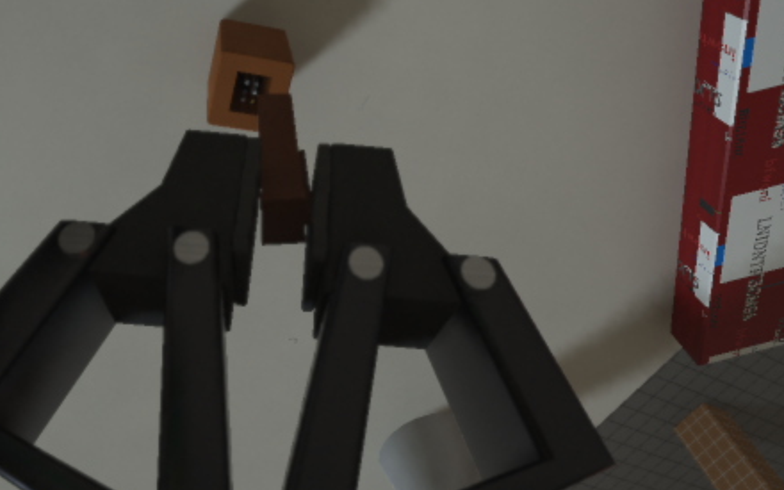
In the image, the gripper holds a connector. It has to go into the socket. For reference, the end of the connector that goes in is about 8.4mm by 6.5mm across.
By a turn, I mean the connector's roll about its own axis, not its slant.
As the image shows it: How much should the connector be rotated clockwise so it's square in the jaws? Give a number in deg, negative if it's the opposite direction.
3.6
